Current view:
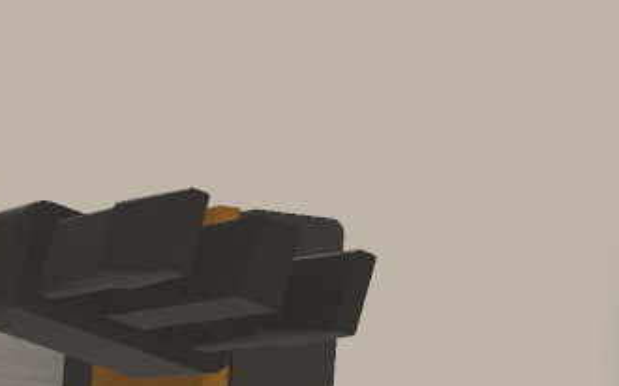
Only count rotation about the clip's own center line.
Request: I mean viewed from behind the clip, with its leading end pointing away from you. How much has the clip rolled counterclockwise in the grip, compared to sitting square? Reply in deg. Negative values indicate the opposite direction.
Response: 13
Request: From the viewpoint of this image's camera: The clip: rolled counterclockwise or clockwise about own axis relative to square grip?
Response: Clockwise
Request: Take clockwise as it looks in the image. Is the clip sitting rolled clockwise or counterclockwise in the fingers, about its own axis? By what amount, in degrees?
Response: 13° clockwise
